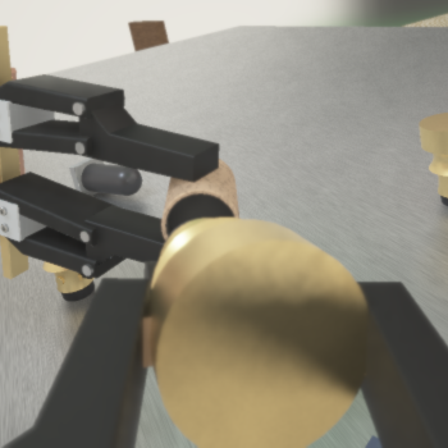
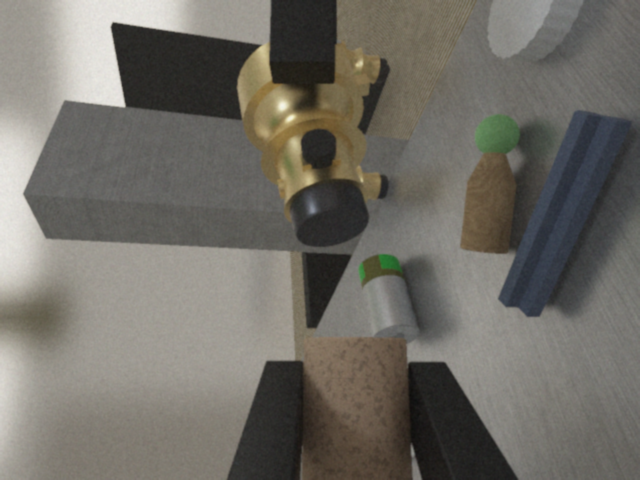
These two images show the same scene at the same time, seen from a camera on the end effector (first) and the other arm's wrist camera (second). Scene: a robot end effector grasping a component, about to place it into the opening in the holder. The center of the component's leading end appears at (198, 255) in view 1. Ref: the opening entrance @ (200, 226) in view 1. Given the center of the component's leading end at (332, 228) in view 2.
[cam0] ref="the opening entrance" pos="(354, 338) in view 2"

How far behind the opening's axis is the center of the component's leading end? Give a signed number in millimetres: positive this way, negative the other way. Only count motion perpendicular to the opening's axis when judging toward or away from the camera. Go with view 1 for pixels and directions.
-5.7

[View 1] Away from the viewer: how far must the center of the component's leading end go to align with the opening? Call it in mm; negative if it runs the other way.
5.7

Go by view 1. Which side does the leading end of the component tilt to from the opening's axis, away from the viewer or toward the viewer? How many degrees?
13 degrees away

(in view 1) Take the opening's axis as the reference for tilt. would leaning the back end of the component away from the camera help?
yes

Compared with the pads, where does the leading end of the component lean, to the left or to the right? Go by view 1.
Left
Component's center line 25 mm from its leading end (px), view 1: (221, 286)
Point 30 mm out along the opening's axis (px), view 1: (198, 274)
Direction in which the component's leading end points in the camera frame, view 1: [-0.25, -0.07, 0.97]
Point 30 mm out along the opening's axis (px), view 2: (353, 228)
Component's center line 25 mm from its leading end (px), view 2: (314, 160)
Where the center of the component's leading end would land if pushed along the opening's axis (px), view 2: (332, 338)
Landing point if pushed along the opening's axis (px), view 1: (200, 210)
